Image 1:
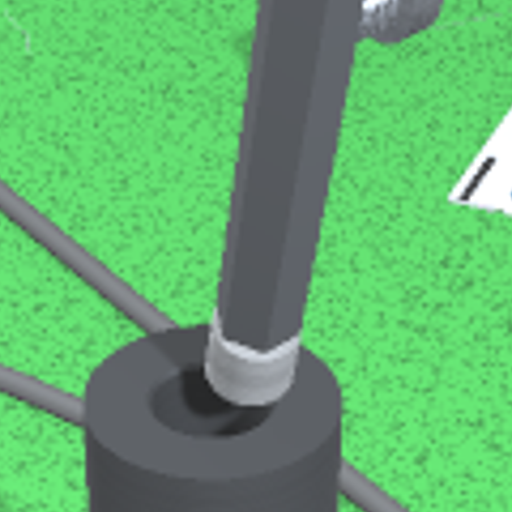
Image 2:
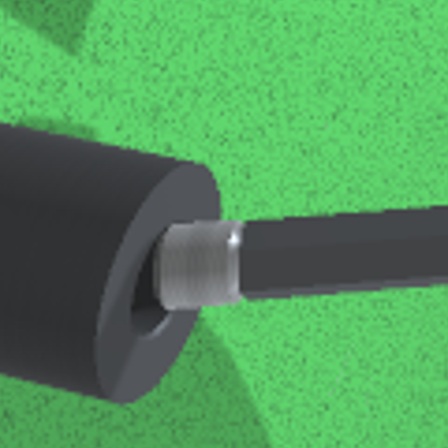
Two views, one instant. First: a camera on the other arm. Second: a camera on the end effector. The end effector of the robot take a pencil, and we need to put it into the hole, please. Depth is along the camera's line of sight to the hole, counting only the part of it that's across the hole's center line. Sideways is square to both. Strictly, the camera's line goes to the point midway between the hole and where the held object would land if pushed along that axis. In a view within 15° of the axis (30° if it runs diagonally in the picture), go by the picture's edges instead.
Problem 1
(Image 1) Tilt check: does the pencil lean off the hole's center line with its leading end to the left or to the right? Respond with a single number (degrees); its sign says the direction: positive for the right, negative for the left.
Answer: -5
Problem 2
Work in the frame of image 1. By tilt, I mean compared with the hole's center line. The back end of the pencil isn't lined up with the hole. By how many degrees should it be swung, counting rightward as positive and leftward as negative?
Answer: -5°
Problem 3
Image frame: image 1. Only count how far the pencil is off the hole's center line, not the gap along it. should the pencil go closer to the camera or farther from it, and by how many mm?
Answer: closer to the camera, 2.1 mm
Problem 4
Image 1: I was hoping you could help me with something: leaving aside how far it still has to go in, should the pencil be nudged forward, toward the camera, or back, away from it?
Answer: forward
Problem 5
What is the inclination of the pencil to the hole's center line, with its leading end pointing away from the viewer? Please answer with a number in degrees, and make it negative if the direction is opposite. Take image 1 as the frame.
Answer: 17
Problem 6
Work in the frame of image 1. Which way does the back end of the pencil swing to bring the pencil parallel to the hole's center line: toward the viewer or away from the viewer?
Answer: away
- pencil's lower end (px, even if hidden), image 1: [248, 376]
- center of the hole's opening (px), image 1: [212, 398]
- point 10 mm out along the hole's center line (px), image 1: [211, 314]
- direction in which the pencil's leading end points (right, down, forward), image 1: [-0.08, 0.54, 0.84]
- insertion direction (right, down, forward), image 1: [0.01, 0.77, 0.64]
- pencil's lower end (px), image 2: [161, 267]
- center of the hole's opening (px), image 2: [163, 279]
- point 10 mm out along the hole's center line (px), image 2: [244, 297]
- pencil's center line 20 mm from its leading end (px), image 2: [343, 253]
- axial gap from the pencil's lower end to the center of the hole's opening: 1.2 mm
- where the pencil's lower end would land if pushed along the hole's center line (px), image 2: [152, 265]
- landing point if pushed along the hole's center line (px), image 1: [248, 385]
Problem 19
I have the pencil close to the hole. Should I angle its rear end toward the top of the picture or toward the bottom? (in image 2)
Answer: Bottom
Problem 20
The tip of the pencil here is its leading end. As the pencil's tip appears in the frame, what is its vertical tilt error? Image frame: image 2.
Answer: Tip tilted down
